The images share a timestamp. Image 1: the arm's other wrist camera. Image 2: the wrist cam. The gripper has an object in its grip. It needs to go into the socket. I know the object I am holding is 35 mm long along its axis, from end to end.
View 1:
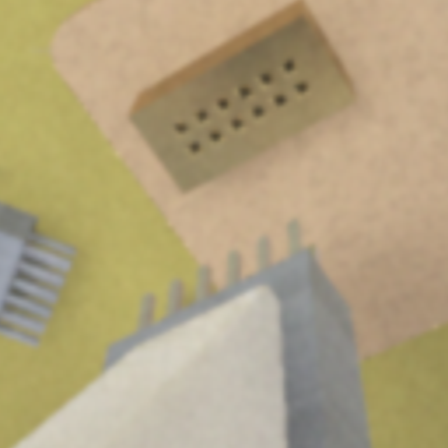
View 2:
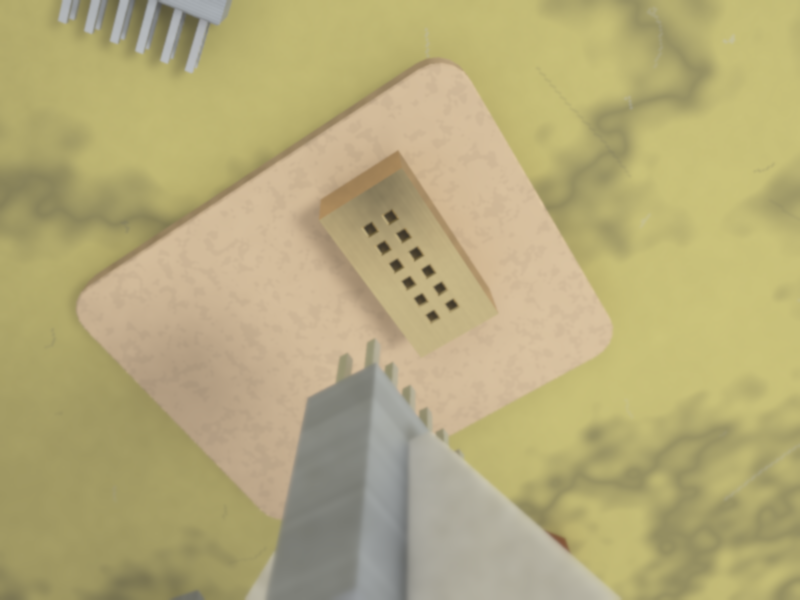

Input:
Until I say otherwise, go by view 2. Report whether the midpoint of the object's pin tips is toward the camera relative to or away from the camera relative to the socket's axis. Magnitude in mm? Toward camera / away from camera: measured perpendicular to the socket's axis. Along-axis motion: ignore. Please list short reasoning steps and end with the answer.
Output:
View 2: tip at [403, 407], socket at [412, 268]
View 1: tip at [229, 273], socket at [240, 109]
Let g be the gap along the axis, d the offset away from view 2's camera, and s the offset to the right in view 2
s ≈ -3.5 mm
In view 2 it looks 15.0 mm out along the axis: 0.43 g + 0.9 d + 0.03 s = 15.0
In view 1 it looks 16.7 mm out along the axis: 0.39 g - 0.22 d - 0.9 s = 16.7
Solving: g = 34.8 mm, d = 0.1 mm
Answer: 0.1 mm away
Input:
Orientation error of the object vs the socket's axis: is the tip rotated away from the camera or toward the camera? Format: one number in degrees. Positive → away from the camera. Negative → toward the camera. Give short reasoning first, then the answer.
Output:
Tip at [403, 407]
20 mm back along its center line: [399, 545]
If it were straight, that would be at [418, 539]
The difference has a component of 4.3 px away from the camera
At about 8.46 px/mm, that's 4.3 / 8.46 = 0.5 mm
Its back end leans asin(0.5 / 20) = 1° that way, so its tip points toward the camera
Answer: -1
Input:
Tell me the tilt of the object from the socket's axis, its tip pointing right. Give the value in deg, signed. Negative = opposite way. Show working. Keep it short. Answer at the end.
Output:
Tip at [403, 407]
20 mm back along its center line: [399, 545]
If it were straight, that would be at [418, 539]
The difference has a component of 19.8 px left
At about 11.33 px/mm, that's 19.8 / 11.33 = 1.7 mm
Its back end leans asin(1.7 / 20) = 5° that way, so its tip points right
Answer: 5
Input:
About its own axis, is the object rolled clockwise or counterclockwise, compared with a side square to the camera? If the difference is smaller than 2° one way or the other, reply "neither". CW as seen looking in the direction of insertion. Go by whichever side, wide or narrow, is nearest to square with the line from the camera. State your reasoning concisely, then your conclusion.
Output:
Across its tip, its midline runs from [386, 416] to [421, 398]
Square to the camera, that would run from [383, 406] to [424, 408]
So it's rolled about 34° counterclockwise
Answer: counterclockwise
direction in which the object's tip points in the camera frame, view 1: [0.02, -0.49, 0.87]
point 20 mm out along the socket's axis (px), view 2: [423, 335]
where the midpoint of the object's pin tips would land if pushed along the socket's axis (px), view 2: [388, 272]
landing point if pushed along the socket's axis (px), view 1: [244, 132]
